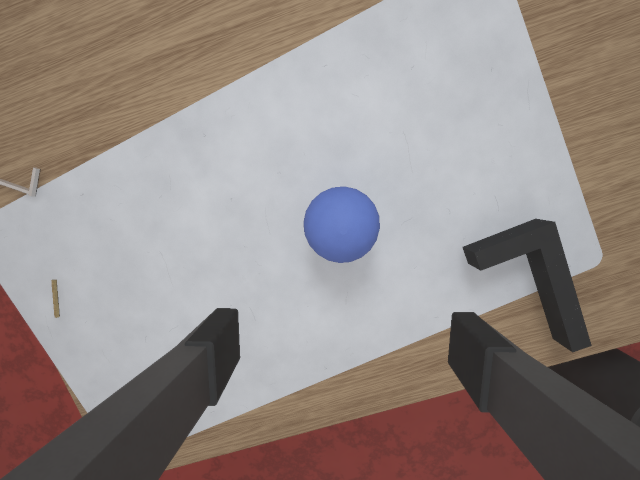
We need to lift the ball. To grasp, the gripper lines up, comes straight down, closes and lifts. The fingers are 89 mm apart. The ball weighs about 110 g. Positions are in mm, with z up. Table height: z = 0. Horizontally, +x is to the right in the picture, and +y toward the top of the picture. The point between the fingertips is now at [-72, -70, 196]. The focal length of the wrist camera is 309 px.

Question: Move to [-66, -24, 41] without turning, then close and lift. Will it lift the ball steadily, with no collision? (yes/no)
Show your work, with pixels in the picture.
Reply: Open fingertips: [293, 204] and [393, 204]
Their height above the table: 41 mm
Way in: clear.
The fingers overlap it by 28 mm from their tips.
Width at the pads: 65 mm
Once gripped, the pads press on it about 15° from head-on.
Weight: about 110 g
Center of mass: [341, 224], 19 mm horizontally from the middle of where it's gripped
The pads can hold that.
Answer: yes

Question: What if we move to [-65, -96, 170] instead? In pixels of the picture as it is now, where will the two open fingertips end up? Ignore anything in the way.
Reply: [269, 357] and [440, 360]

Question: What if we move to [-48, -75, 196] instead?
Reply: [296, 347] and [506, 351]

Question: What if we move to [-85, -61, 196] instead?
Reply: [209, 315] and [420, 318]

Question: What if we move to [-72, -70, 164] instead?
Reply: [256, 305] and [425, 308]

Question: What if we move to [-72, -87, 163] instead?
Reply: [258, 334] and [423, 337]

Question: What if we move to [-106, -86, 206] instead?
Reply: [152, 382] and [370, 386]

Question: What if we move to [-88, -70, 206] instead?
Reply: [193, 345] and [418, 349]

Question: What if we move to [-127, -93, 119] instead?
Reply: [195, 310] and [323, 313]
